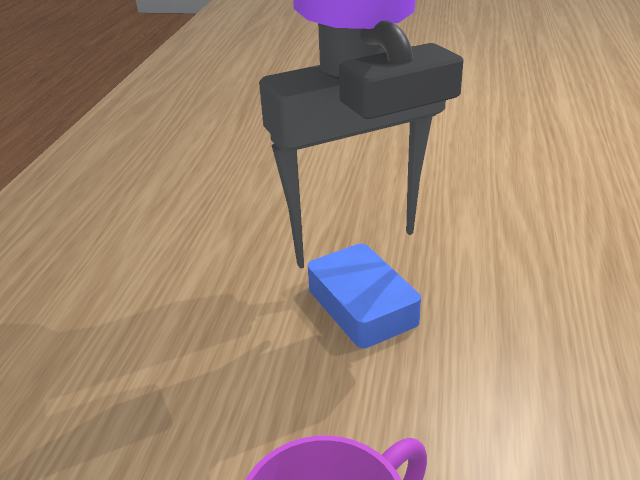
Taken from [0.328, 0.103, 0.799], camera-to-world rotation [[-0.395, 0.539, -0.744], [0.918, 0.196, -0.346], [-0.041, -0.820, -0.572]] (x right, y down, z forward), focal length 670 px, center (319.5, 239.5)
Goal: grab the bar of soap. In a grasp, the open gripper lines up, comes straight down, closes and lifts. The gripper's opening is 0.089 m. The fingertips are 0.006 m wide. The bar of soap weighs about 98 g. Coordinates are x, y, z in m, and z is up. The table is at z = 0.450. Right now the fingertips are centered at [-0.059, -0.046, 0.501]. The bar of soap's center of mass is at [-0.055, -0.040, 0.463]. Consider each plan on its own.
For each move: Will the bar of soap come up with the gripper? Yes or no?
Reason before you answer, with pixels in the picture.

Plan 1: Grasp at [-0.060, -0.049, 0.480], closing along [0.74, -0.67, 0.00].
Open fingertips: [301, 286] and [403, 253]
Their height above the table: 0.030 m
Way in: clear.
Between the pads: nothing. They close 0.004 m short of it.
Answer: No

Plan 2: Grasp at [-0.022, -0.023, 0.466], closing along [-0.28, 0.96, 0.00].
Open fingertips: [309, 318] and [430, 324]
Their height above the table: 0.016 m
Way in: clear.
The fingers overlap it by 0.009 m from their tips.
They meet a corner or a slope.
That's too steep for friction to hold.
Answer: No

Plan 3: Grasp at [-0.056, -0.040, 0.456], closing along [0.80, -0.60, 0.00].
Open fingertips: [314, 319] and [408, 279]
Their height above the table: 0.006 m
Way in: clear.
The fingers overlap it by 0.019 m from their tips.
Width at the pads: 0.055 m
Once gripped, the pads press on it head-on.
Weight: about 98 g
Center of mass: [362, 292], 0.001 m horizontally from the middle of where it's gripped
The pads can hold that.
Answer: Yes
